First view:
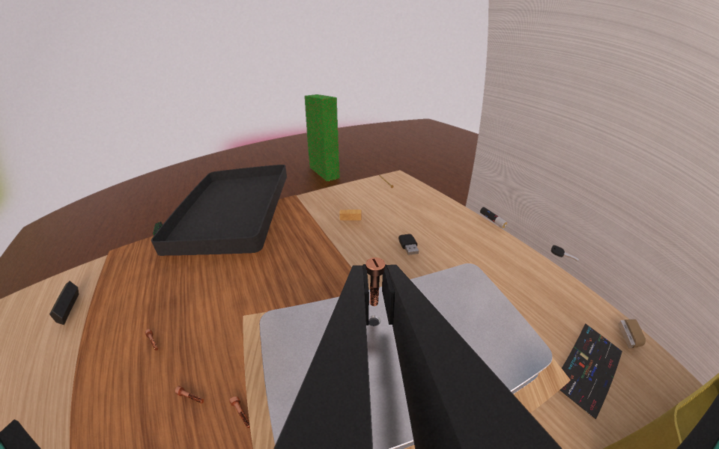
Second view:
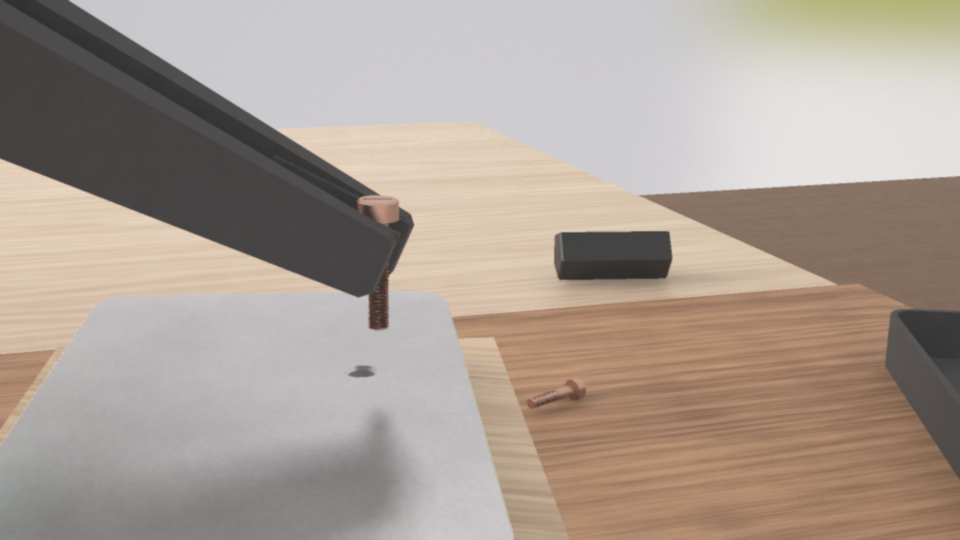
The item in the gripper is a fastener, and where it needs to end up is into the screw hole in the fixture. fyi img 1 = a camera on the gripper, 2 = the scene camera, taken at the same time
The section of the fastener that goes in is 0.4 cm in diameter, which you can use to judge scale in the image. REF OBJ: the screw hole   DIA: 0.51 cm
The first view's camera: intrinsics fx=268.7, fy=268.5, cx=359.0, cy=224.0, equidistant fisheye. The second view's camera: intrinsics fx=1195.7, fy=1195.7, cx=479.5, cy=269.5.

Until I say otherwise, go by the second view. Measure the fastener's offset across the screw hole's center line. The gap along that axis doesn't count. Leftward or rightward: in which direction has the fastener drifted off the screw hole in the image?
Rightward

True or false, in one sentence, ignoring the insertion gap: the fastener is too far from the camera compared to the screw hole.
False, it is not too far from the camera.

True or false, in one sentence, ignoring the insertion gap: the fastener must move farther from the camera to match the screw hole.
True, it must move farther from the camera.

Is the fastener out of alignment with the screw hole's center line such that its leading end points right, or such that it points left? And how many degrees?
0°

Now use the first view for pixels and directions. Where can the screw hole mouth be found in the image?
(373, 320)

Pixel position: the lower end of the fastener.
(374, 303)

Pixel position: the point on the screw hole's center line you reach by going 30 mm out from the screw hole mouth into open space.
(376, 275)

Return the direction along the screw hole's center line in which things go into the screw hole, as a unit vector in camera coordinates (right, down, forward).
[0.01, 0.84, 0.55]

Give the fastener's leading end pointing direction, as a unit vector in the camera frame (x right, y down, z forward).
[0.01, 0.84, 0.55]

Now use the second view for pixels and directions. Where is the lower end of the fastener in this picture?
(378, 327)

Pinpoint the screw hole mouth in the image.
(361, 371)

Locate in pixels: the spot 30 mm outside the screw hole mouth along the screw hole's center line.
(359, 216)

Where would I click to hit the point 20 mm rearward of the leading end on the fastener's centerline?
(378, 222)

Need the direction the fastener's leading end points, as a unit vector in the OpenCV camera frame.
[-0.02, 0.96, 0.26]

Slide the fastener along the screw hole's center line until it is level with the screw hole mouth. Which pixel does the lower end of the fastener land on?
(378, 372)

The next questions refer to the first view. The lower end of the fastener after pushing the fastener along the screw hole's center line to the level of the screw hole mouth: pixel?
(373, 315)
